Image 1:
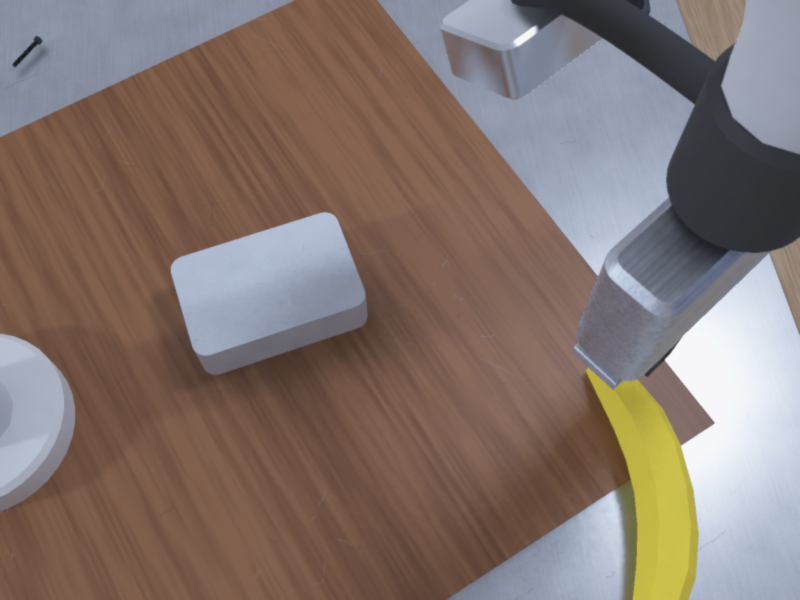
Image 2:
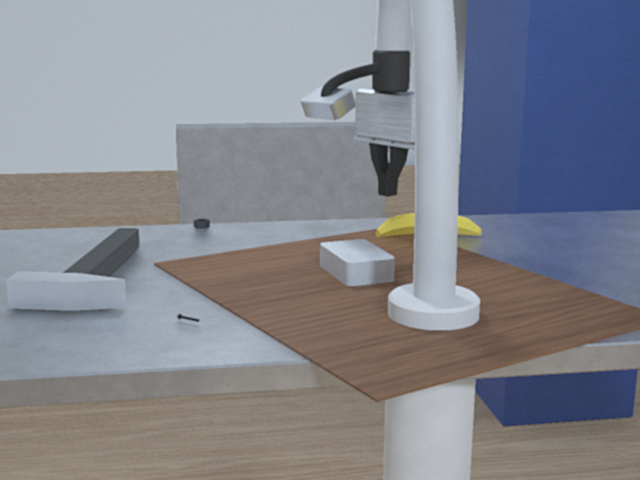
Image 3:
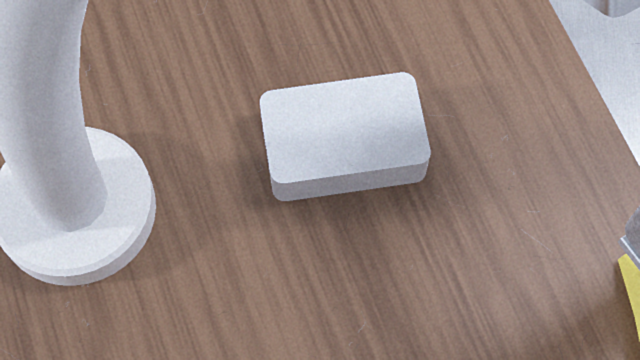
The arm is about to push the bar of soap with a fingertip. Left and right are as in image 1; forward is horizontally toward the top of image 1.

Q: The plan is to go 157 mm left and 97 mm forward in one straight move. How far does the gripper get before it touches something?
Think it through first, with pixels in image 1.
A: Path of the gripper's tip: (643, 351) to (310, 175)
Height above the table: 53 mm to 53 mm
Nothing is in the way.
Answer: All the way
